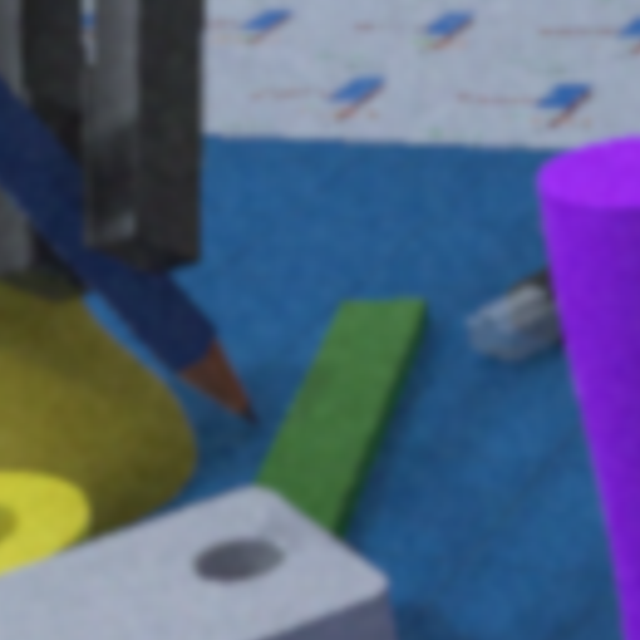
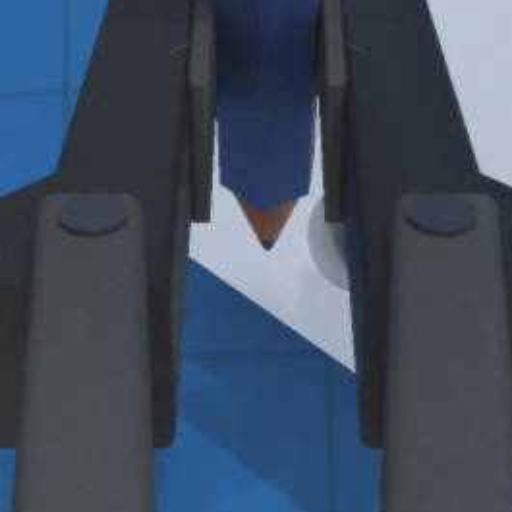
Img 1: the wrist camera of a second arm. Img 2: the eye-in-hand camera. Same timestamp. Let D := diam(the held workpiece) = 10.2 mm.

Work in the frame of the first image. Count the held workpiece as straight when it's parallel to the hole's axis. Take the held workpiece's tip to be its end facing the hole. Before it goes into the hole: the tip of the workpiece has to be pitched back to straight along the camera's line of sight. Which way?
Toward the lens

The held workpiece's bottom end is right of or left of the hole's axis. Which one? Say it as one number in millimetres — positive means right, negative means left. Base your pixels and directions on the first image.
6

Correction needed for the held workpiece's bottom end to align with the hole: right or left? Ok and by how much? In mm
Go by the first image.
Left, 6 mm

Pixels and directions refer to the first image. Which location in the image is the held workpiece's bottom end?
(256, 423)

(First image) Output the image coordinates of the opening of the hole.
(239, 558)

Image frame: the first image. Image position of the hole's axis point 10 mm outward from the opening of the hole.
(227, 498)

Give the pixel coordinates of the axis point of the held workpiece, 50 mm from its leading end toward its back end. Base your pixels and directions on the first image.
(29, 166)

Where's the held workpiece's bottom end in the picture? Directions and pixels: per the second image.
(267, 246)

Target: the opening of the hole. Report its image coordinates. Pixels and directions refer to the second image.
(362, 234)

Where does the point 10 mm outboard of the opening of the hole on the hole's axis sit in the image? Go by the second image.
(341, 226)

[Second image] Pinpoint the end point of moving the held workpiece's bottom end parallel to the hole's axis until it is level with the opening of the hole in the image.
(319, 260)

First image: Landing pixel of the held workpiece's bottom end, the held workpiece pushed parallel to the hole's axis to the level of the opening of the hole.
(279, 553)
